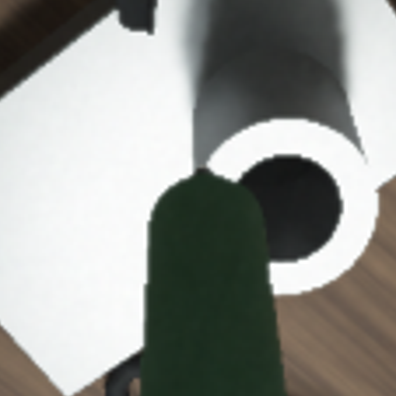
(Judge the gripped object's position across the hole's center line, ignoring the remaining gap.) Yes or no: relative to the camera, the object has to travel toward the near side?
No

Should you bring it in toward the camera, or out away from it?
Out away from it

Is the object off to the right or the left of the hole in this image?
The left
